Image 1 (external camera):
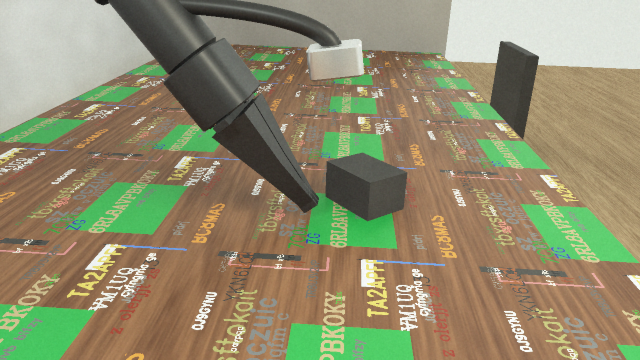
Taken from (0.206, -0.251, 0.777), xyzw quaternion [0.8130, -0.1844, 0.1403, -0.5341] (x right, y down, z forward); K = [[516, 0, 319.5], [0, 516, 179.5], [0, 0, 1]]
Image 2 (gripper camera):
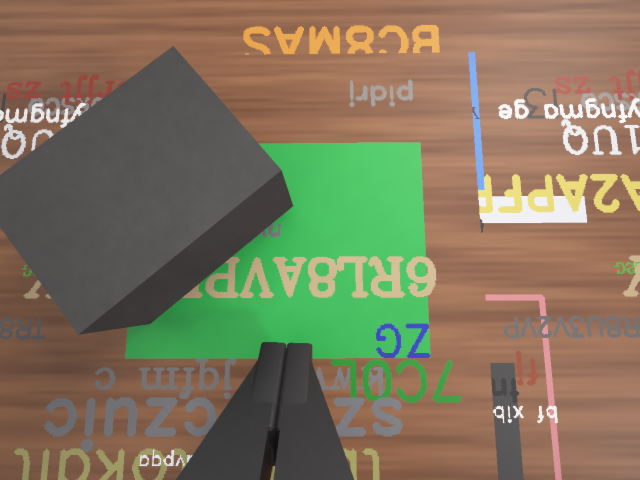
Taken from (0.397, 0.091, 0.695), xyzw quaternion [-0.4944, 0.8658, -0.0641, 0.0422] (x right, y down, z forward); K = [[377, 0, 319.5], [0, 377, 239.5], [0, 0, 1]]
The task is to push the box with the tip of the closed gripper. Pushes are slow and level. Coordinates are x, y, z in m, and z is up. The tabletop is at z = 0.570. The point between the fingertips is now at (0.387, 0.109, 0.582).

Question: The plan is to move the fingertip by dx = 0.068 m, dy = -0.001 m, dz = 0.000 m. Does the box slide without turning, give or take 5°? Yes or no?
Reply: No
